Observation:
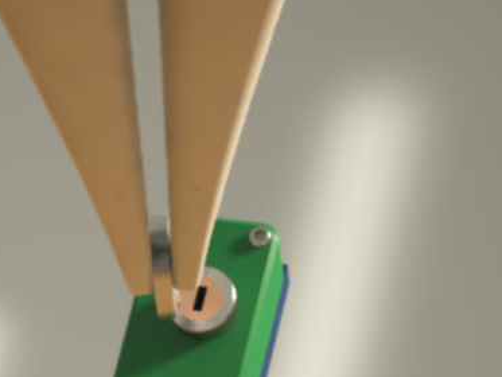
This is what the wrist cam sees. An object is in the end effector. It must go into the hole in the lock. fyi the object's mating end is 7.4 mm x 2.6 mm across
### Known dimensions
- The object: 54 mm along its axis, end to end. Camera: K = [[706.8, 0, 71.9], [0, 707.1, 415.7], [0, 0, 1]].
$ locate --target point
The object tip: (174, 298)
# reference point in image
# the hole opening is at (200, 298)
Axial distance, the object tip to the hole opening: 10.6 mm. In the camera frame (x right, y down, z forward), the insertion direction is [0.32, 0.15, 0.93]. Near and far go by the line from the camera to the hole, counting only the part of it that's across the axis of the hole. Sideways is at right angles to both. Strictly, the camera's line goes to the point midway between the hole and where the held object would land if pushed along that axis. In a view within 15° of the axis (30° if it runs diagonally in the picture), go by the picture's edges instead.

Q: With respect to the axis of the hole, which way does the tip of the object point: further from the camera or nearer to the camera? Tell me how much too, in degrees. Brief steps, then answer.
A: If it were straight, the object would be seen about 21° from end-on
It's seen about 10° from end-on
Its tail end leans 21 - 10 = 11° nearer to the camera, so its tip points further from the camera
Answer: 11° further
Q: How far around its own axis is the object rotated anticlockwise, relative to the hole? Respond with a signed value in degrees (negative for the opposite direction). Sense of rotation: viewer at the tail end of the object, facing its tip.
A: +17
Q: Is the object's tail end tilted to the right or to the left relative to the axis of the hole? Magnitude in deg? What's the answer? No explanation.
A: 3° right
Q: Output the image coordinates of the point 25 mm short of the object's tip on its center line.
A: (169, 282)
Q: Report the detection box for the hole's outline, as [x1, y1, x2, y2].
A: [192, 285, 207, 312]
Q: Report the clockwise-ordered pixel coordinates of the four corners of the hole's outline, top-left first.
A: (198, 285), (207, 286), (201, 312), (192, 310)
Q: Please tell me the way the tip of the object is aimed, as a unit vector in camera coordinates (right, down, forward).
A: [0.20, 0.00, 0.98]
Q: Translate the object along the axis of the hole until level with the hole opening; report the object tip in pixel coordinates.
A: (181, 310)
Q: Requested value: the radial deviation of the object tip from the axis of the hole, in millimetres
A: 6.2
